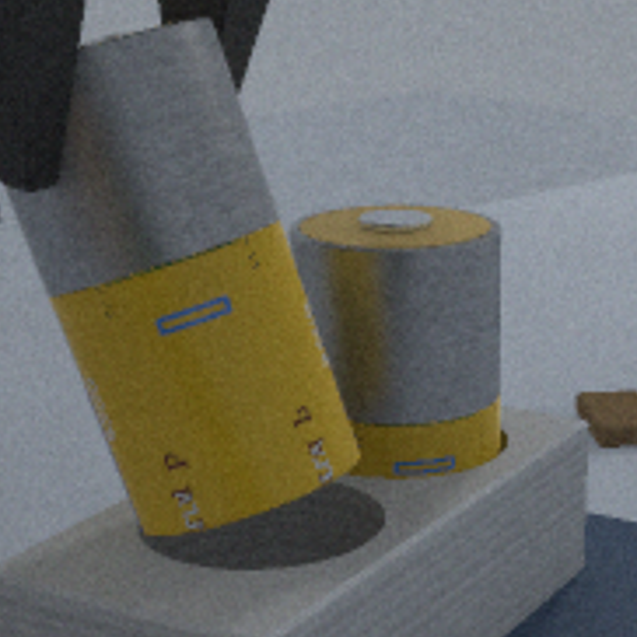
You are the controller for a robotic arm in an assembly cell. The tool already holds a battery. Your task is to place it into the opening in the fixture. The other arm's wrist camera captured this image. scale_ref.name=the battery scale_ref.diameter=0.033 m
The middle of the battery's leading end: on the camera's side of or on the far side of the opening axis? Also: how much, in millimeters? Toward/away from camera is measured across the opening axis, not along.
Camera's side, 2.3 mm
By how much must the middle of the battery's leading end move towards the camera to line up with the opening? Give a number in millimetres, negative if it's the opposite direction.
-2.3
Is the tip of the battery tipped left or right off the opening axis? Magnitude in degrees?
Right, 16°
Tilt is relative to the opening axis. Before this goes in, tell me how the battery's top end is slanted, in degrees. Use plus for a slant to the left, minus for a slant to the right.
+16°
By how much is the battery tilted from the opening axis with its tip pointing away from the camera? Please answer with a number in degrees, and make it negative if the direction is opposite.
-10
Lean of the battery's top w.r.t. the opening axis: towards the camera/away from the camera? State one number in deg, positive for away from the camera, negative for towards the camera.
10
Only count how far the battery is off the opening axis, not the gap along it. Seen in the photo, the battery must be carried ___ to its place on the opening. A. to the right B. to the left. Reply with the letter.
A
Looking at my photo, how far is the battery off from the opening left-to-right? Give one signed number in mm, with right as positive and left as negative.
-1.3 mm
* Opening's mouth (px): [262, 519]
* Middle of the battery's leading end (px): [251, 492]
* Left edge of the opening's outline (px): [137, 526]
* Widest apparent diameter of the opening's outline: 247 px
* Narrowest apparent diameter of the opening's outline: 94 px
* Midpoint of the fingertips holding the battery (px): [121, 161]
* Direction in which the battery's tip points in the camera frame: [0.29, 0.89, 0.34]
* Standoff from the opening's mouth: 5.2 mm
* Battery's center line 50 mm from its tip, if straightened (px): [226, 128]
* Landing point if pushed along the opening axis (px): [254, 526]
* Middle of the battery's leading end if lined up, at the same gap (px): [260, 486]
